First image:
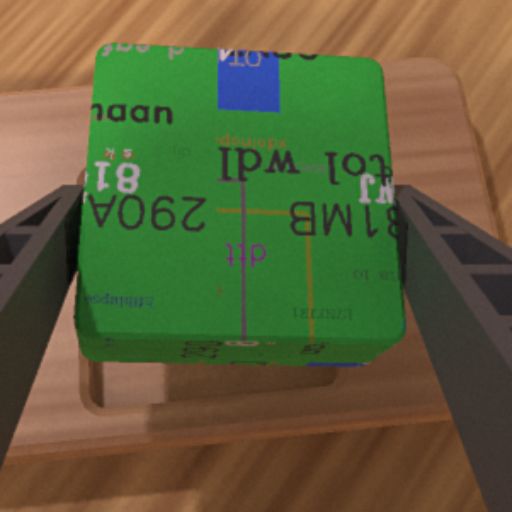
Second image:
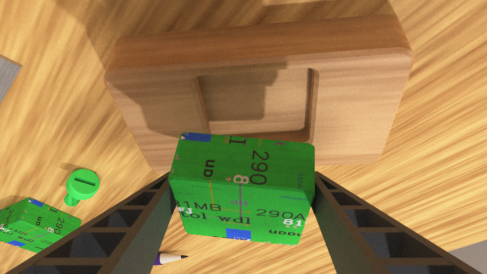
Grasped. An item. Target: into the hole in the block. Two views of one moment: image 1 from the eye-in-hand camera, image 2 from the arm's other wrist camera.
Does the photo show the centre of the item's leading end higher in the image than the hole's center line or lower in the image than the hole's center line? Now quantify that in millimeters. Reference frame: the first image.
1.0 mm higher
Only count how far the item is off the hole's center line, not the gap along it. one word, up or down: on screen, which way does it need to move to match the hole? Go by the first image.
down
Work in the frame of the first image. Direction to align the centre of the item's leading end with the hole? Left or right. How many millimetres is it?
5.9 mm left
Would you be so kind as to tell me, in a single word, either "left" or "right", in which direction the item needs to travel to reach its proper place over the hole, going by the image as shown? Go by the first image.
left
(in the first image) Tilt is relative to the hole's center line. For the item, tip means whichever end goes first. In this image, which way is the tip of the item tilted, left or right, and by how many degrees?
Left, 7 degrees
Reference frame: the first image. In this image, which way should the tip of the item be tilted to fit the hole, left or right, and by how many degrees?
Right, 7 degrees
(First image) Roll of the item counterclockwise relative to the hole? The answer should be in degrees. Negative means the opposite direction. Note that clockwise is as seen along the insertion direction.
-5
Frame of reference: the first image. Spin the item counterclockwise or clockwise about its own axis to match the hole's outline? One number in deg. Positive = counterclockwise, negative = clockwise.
5
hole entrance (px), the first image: (206, 271)
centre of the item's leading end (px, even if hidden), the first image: (229, 223)
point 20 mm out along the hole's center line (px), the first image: (203, 248)
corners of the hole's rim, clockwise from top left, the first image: (83, 170), (309, 150), (342, 383), (88, 409)
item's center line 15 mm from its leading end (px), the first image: (238, 197)
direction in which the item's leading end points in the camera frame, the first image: [-0.12, 0.45, 0.89]
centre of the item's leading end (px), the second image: (246, 171)
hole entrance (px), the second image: (257, 115)
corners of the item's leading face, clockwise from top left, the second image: (181, 131), (313, 143), (297, 203), (195, 193)
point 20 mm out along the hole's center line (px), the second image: (258, 145)
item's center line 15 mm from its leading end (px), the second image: (242, 200)
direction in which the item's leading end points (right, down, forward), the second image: [0.12, -0.80, 0.59]
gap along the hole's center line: 34.7 mm
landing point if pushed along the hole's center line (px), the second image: (246, 116)
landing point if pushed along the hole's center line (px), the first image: (230, 267)
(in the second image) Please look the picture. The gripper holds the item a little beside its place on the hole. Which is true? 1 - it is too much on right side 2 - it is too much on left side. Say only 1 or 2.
2
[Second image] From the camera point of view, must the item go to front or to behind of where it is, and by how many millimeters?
To front, 0.8 mm
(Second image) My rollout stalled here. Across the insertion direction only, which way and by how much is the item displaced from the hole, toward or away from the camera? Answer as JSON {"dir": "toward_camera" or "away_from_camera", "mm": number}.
{"dir": "away_from_camera", "mm": 0.8}
